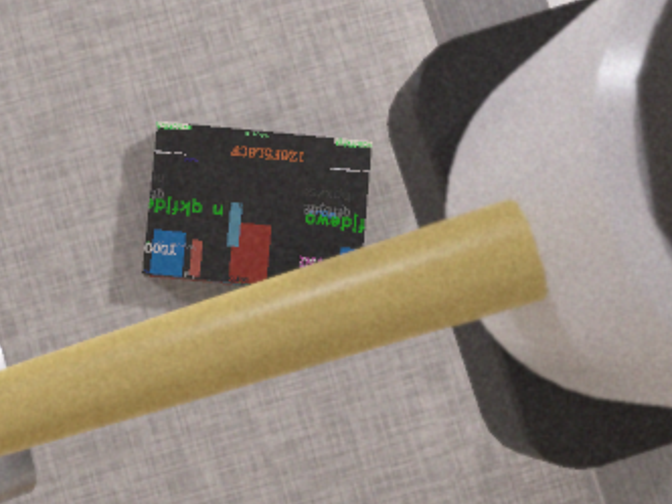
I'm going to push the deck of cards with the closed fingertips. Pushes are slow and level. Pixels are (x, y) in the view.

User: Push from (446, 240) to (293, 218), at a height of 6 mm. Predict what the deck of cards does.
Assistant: It slides along with almost no turn.

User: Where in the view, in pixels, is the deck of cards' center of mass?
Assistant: (256, 209)
